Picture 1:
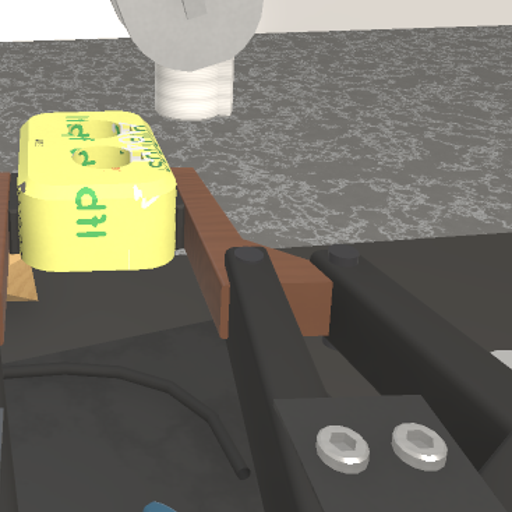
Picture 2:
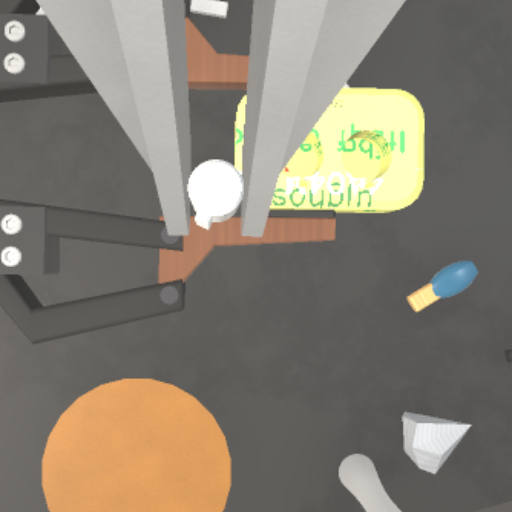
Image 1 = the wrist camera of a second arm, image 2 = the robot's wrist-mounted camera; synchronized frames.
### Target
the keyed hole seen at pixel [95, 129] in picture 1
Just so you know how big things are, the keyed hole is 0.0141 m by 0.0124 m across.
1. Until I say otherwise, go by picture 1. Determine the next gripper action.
Twist the grasped peg 23° anticlockwise, as seen from its back end. Shift the grasped peg 17 mm to the left and 35 mm away from the viewer. Then guide it straight in.
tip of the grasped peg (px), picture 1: x=187, y=112
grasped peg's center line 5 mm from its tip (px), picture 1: x=187, y=83
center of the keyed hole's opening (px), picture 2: x=366, y=155
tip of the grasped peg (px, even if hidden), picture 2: x=215, y=198
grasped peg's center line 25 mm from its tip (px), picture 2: x=216, y=188
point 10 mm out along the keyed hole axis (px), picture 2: x=374, y=150
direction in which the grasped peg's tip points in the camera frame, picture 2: [-0.03, 0.00, 1.00]
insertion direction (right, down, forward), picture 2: [-0.03, 0.00, 1.00]
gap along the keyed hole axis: 15 mm
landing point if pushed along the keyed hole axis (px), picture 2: x=215, y=203
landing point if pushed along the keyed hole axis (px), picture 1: x=185, y=197

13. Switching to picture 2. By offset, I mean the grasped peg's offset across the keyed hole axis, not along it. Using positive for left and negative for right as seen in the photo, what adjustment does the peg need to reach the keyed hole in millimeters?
-37 mm

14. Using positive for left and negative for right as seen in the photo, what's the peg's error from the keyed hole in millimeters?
+37 mm
